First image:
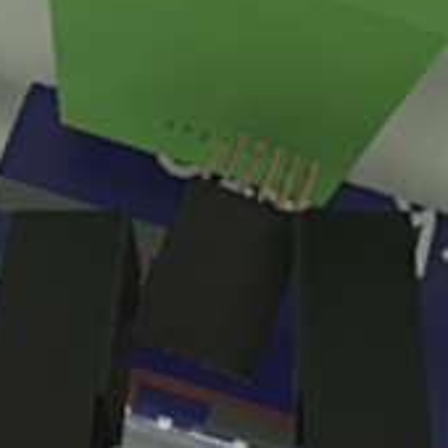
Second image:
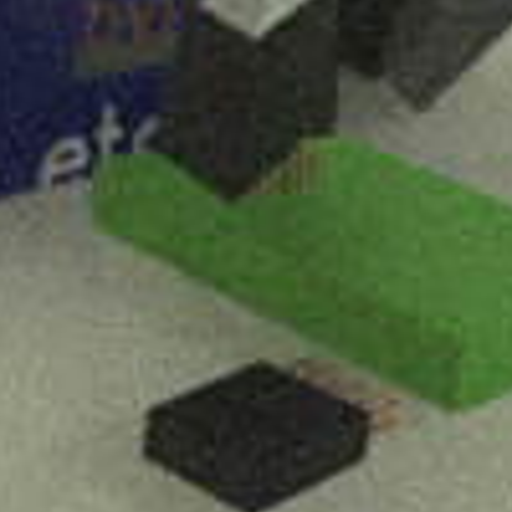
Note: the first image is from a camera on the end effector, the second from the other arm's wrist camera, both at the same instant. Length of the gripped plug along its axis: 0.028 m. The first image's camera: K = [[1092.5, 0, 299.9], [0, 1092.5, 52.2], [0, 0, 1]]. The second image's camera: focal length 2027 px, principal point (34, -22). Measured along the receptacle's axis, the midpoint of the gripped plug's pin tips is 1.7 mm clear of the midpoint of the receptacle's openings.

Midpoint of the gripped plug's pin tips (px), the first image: (268, 147)
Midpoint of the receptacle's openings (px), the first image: (214, 140)
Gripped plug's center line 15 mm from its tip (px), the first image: (227, 256)
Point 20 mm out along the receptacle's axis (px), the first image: (169, 278)
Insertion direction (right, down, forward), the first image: [0.27, -0.87, 0.41]
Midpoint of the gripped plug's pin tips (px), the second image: (273, 190)
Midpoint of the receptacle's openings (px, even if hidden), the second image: (258, 170)
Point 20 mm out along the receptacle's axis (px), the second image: (272, 38)
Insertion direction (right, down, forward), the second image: [-0.07, 0.96, 0.28]
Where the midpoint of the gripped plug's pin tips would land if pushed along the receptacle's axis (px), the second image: (271, 202)
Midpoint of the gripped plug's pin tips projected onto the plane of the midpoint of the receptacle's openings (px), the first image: (272, 135)
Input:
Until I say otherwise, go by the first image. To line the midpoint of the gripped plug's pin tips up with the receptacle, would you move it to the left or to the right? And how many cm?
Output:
0.73 cm left
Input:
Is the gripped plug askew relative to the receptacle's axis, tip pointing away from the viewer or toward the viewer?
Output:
Toward
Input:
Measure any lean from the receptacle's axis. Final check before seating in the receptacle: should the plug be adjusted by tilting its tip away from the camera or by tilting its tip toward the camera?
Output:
It should be adjusted by tilting its tip 5.7° away from the camera.
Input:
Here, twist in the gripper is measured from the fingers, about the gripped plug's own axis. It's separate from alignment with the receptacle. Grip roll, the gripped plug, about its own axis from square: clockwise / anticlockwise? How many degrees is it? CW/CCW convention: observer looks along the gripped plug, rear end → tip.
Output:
11.1 degrees clockwise
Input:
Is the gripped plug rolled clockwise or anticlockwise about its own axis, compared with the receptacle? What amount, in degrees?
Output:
2.7 degrees clockwise
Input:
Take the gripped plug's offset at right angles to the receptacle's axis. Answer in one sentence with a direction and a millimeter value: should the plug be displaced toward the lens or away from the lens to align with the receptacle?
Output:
It should be displaced 9.1 mm away from the lens.
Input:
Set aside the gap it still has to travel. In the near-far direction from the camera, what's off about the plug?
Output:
It's too near the camera.
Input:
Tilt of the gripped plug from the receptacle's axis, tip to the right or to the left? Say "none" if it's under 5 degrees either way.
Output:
none
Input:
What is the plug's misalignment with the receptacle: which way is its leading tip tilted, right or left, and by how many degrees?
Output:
Right, 3.7 degrees
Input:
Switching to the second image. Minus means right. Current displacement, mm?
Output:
-2.3 mm
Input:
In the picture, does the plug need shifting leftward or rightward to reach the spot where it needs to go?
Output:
It needs shifting leftward.
